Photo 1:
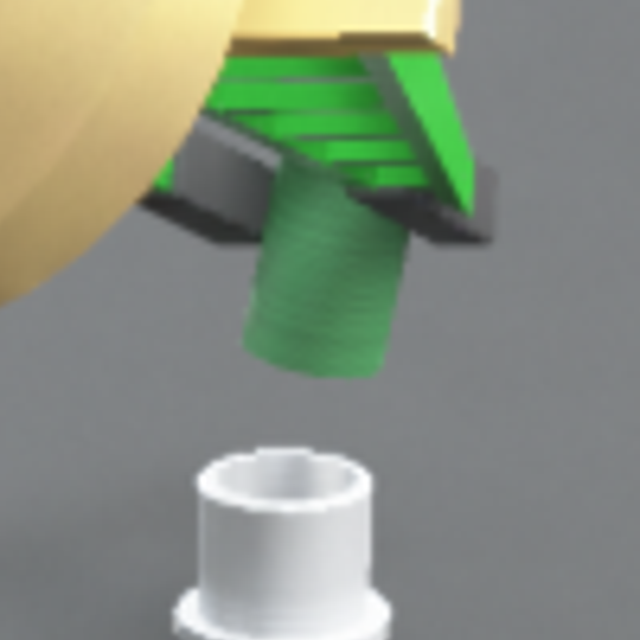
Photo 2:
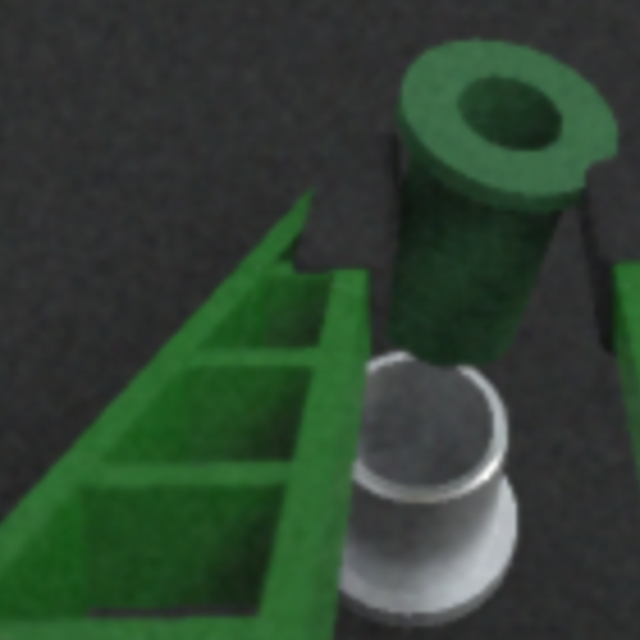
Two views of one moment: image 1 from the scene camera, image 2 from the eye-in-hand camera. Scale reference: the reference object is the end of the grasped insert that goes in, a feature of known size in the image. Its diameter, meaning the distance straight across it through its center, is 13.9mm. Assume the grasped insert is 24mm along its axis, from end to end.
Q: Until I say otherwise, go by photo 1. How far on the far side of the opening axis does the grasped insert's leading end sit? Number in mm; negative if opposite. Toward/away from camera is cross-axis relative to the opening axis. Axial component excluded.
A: +2.4

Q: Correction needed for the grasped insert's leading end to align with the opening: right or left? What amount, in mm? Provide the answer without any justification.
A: left, 2.4 mm

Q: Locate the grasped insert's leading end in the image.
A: [311, 352]

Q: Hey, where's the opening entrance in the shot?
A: [285, 477]

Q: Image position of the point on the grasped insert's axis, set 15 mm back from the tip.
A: [342, 206]

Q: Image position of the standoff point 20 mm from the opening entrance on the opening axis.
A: [288, 280]

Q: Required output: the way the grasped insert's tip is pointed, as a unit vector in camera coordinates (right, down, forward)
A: [-0.15, 0.89, 0.42]

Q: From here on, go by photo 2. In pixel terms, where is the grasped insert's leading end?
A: [443, 306]

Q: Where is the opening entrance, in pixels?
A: [418, 420]

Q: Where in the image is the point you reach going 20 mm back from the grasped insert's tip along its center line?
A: [499, 143]

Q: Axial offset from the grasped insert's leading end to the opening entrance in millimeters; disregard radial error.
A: 12.1 mm

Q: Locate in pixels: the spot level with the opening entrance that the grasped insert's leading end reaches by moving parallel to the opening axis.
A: [435, 394]

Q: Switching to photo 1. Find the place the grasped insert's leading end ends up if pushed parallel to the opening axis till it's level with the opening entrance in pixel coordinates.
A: [309, 470]
